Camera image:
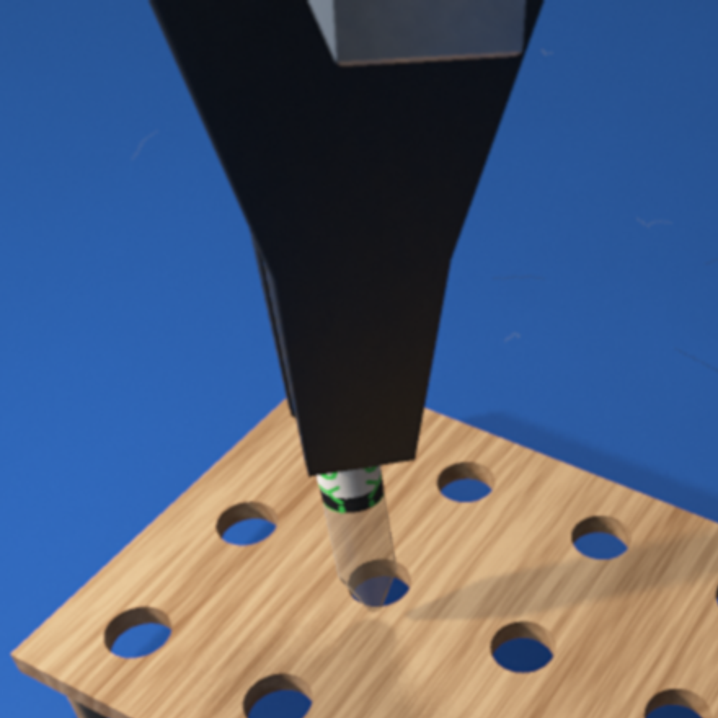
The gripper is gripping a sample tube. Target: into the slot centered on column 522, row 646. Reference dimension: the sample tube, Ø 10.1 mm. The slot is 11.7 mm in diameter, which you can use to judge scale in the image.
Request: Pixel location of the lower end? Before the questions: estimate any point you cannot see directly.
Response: [374, 607]
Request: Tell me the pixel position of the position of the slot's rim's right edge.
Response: [555, 643]
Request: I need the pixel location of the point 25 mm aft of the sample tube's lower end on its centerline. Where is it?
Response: [353, 495]
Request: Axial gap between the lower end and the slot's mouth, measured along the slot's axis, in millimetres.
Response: 3.7 mm
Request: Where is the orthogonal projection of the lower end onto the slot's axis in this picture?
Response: [522, 633]
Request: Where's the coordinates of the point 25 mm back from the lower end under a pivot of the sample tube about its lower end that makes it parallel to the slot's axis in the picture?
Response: [359, 509]
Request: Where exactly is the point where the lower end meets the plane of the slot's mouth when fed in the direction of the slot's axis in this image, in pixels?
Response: [376, 620]
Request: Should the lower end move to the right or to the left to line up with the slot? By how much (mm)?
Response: right, 25.5 mm
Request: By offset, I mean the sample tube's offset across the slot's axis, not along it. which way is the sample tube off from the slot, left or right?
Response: left
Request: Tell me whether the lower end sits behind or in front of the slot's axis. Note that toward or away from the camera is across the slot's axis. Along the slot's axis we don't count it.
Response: behind
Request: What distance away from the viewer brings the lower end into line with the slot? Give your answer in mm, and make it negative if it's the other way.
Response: -8.8
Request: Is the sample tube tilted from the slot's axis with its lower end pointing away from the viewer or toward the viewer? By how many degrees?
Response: toward, 8°
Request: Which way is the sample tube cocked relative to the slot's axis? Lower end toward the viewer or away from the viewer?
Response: toward
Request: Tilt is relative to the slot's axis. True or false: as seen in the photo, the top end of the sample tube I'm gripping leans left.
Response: True
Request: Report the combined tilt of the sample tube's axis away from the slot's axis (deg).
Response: 8°
